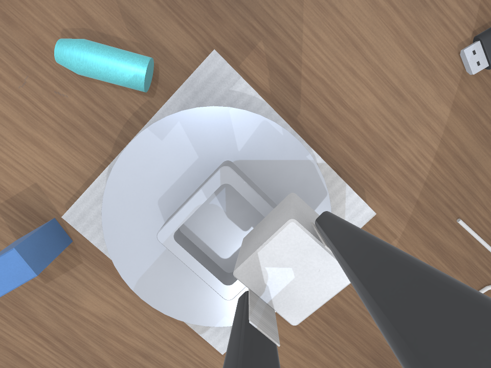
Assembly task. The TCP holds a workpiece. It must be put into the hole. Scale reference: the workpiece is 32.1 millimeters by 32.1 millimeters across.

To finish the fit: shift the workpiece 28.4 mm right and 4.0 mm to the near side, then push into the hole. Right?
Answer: No. That move goes the wrong way. Swing the workpiece's tail end 8.1° right and 6.1° to the near side, pivoting on its leading end. Turn it 2.3° clockwise, as seen from its tail end. Move the workpiece 28.4 mm left and 4.0 mm to the near side. Then guide it straight in.
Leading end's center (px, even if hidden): [293, 239]
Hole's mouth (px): [227, 236]
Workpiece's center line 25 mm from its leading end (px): [293, 271]
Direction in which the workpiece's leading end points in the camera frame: [0.13, -0.31, 0.94]
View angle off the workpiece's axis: 27.2°
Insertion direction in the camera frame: [0.00, -0.20, 0.98]
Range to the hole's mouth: 15.6 cm
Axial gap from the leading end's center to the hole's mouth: 3.0 mm
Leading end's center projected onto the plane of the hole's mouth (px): [292, 237]
